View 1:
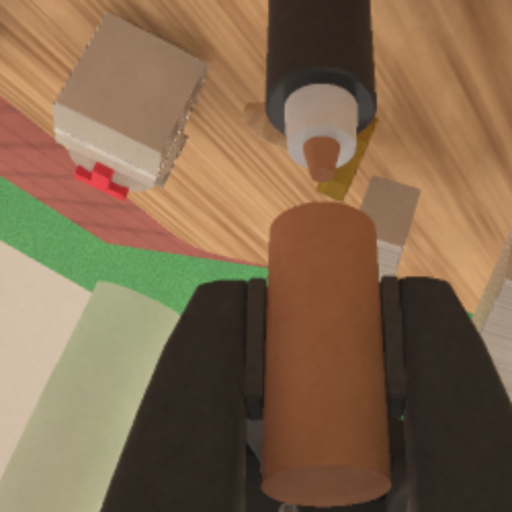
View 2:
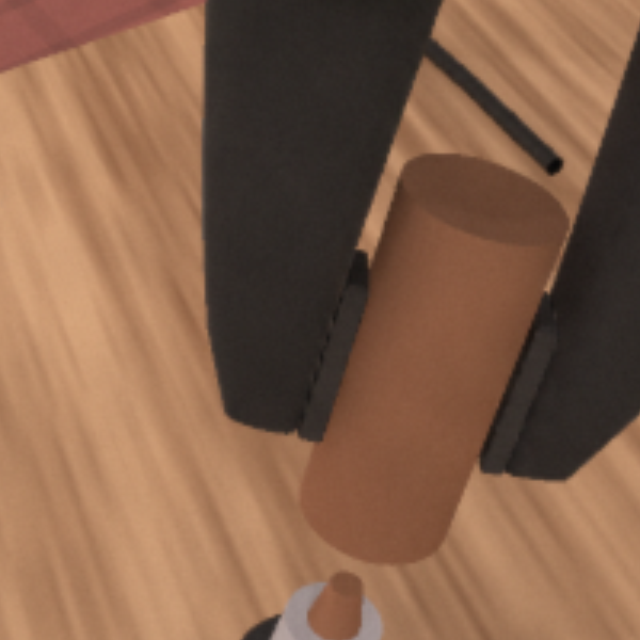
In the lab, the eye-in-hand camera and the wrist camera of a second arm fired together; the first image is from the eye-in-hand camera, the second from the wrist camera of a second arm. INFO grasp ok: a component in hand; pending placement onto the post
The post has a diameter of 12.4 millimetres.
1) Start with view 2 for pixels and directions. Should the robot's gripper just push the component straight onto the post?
Yes. It's lined up and straight, so slide it straight on.
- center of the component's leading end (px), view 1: [322, 232]
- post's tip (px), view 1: [321, 175]
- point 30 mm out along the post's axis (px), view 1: [324, 345]
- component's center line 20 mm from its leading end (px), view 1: [324, 352]
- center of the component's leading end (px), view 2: [373, 509]
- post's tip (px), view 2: [347, 584]
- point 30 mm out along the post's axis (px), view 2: [425, 366]
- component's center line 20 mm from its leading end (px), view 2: [427, 358]
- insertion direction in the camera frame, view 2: [-0.30, 0.84, 0.44]
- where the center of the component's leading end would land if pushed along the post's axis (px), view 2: [347, 584]
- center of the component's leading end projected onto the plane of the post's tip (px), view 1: [321, 175]
